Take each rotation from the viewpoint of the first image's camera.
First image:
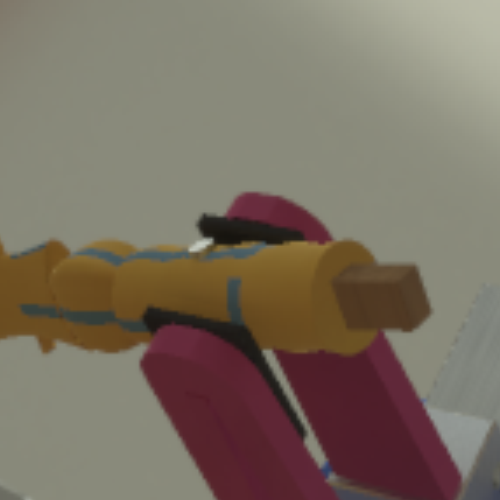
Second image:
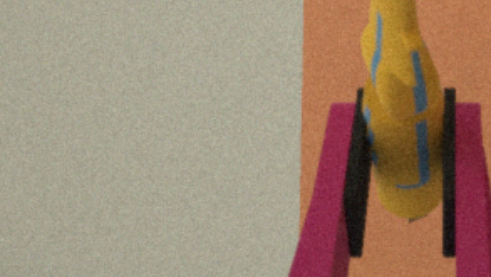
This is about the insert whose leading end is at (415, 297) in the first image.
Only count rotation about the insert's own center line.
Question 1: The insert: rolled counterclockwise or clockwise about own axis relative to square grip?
clockwise
